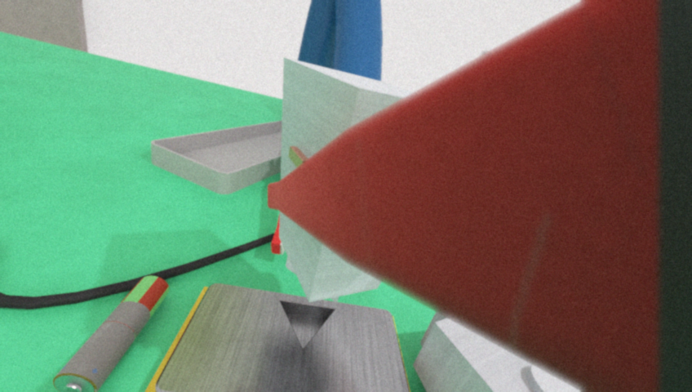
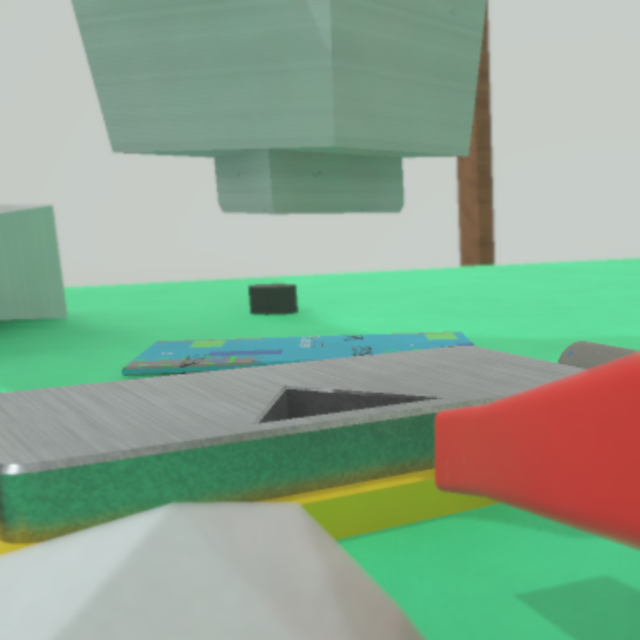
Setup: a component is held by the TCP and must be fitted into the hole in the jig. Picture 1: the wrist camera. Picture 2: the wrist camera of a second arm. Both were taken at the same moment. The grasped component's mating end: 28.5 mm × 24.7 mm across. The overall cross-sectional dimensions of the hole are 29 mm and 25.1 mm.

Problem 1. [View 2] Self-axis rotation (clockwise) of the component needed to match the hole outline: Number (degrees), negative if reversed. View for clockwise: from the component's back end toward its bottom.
25.2

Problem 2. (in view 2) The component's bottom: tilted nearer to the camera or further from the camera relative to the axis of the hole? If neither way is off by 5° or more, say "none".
none

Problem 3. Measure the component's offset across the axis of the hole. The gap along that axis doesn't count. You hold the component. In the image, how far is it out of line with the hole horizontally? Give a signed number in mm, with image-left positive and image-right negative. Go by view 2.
+2.0 mm

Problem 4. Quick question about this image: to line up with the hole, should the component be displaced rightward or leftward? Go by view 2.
It should be displaced rightward.
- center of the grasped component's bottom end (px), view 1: (321, 276)
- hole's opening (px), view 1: (306, 317)
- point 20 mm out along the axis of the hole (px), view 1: (314, 286)
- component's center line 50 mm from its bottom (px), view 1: (348, 174)
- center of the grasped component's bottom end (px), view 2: (300, 213)
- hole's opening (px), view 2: (328, 401)
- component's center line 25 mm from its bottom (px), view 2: (287, 31)
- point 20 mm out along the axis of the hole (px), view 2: (319, 269)
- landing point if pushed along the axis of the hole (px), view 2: (314, 400)
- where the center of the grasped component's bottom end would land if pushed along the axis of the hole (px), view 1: (309, 320)
